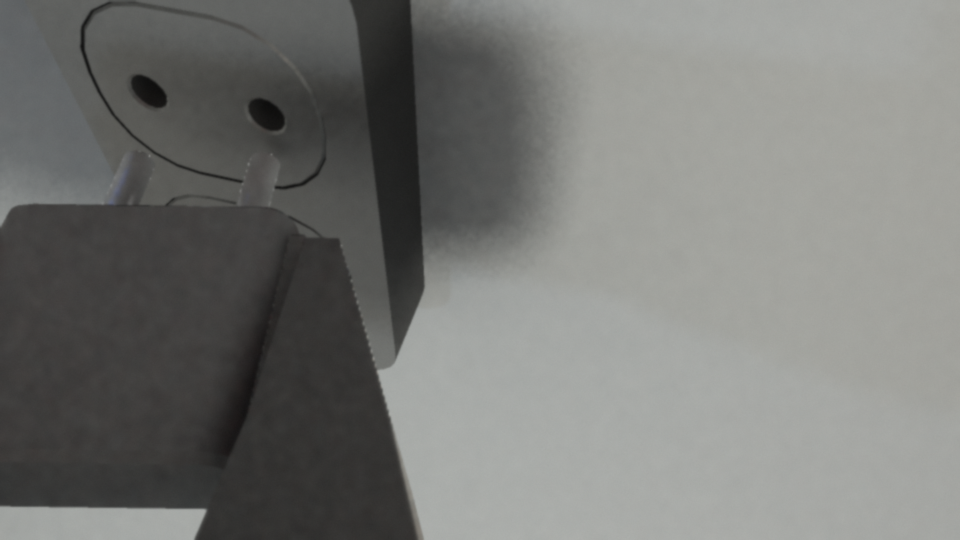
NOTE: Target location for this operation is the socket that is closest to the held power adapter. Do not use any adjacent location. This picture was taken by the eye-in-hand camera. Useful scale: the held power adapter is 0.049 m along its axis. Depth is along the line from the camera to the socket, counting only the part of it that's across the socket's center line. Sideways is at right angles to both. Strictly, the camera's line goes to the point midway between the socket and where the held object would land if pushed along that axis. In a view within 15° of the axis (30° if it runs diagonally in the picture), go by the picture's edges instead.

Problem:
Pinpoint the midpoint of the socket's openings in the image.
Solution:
(205, 104)
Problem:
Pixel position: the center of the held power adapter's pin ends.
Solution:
(203, 159)
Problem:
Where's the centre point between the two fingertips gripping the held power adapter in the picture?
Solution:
(164, 263)
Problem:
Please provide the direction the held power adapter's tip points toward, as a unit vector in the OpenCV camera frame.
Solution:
[0.01, -0.82, 0.57]
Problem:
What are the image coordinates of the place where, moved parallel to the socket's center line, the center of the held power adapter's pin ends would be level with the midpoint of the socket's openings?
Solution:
(216, 143)
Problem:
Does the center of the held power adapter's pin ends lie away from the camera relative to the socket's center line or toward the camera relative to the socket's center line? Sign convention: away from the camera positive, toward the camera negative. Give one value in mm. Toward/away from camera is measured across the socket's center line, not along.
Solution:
5.6
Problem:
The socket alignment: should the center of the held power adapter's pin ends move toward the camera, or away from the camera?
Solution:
toward
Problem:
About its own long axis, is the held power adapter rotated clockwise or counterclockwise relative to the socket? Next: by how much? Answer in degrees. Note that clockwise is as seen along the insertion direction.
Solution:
1.3 degrees counterclockwise
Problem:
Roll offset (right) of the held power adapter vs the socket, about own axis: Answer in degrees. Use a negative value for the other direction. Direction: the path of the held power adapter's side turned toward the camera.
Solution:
-1.3
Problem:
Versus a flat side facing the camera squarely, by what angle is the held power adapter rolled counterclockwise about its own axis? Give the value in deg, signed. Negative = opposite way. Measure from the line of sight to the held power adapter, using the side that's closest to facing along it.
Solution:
30.9
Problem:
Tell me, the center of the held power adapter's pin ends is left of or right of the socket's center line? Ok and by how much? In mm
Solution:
4.6 mm right
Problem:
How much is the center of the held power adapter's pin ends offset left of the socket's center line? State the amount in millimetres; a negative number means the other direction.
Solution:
-4.6
